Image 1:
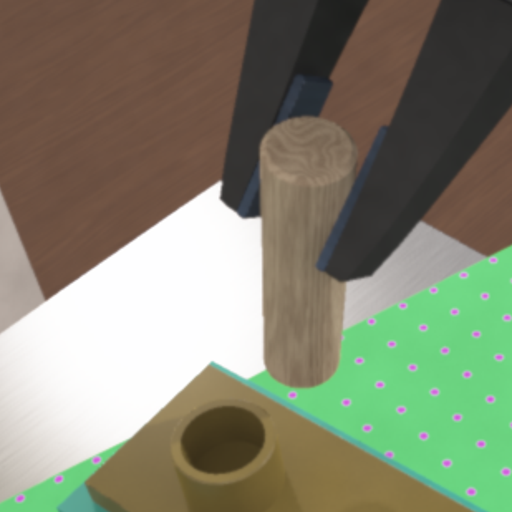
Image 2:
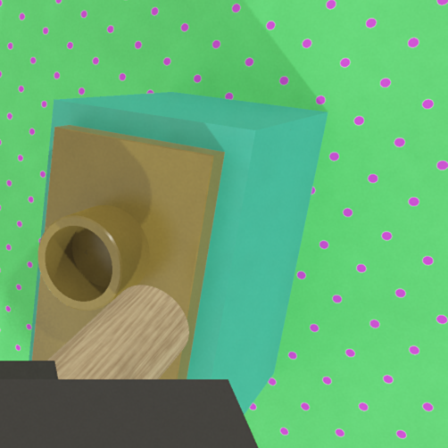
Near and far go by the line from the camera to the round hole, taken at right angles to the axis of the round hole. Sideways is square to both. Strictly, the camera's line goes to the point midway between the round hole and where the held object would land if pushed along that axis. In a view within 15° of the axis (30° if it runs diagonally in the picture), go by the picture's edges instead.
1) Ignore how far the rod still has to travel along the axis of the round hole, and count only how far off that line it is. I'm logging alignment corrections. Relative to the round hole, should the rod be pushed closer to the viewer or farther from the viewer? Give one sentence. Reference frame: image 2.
It should be pushed farther from the viewer.

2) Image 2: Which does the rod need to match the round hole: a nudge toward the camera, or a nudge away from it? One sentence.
It needs a nudge away from the camera.

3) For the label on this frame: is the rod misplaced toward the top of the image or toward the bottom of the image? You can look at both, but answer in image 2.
Bottom

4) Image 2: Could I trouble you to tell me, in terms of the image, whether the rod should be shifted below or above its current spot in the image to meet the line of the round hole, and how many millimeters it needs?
Above, 18.7 mm

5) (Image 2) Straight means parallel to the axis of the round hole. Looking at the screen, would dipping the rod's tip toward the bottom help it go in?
Yes

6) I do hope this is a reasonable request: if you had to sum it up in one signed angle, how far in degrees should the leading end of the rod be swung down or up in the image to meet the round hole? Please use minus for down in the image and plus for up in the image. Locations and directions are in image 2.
-7°

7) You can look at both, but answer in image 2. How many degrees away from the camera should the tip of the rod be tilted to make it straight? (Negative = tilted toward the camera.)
7°
